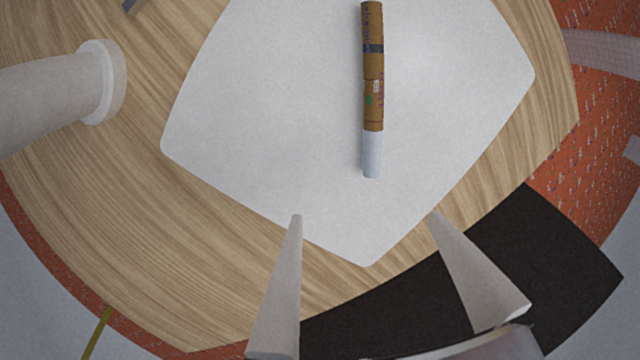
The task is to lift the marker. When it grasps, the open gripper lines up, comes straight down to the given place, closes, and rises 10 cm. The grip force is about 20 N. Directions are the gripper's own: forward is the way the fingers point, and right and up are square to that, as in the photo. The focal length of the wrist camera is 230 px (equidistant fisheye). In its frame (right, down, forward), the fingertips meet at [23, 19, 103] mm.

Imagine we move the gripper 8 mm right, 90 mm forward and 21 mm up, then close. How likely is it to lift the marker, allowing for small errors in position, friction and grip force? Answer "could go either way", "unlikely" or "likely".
could go either way

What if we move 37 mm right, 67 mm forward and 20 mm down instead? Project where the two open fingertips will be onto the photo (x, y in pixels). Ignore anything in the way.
[356, 187] and [428, 187]

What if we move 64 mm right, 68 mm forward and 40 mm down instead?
[385, 208] and [447, 205]

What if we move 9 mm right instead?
[321, 221] and [442, 217]

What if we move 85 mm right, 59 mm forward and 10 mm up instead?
[425, 156] and [486, 159]
